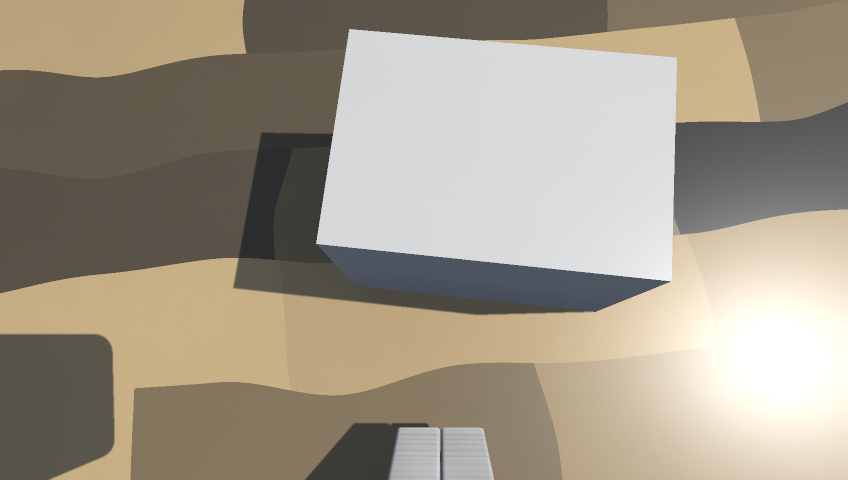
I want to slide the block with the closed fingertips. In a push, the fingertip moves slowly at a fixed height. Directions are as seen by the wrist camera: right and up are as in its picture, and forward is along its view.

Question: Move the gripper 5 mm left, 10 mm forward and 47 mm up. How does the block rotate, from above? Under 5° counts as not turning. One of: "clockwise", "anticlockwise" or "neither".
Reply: clockwise

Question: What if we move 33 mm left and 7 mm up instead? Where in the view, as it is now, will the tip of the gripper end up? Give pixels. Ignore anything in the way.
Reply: (295, 423)

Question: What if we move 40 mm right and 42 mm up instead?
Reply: (614, 270)
